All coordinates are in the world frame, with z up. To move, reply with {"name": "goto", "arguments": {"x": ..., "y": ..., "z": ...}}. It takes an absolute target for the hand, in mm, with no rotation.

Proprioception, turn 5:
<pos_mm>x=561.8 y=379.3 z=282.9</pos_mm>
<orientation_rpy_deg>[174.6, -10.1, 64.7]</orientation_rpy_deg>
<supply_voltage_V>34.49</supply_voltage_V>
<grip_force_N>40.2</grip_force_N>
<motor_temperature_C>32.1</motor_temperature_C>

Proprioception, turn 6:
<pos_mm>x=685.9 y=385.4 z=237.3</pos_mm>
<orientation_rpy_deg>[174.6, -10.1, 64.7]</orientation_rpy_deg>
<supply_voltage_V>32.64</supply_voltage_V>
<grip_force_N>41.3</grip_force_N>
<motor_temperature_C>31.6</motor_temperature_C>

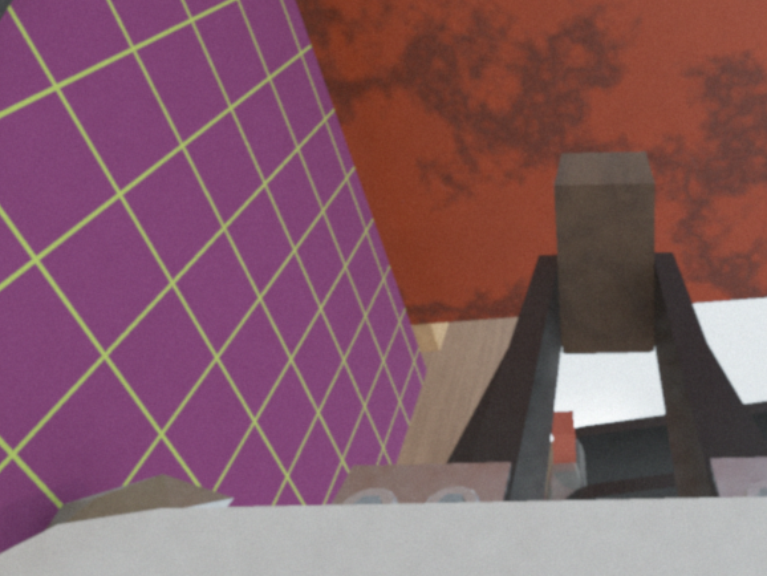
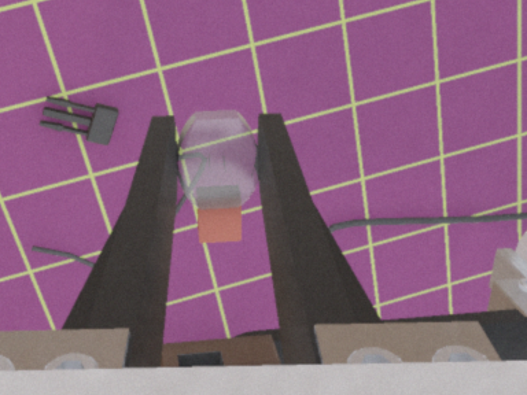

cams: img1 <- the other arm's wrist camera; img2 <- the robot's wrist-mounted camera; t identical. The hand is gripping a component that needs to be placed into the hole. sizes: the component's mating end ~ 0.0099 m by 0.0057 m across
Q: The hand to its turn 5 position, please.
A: {"name": "goto", "arguments": {"x": 561.8, "y": 379.3, "z": 282.9}}
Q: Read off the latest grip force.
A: 41.3 N
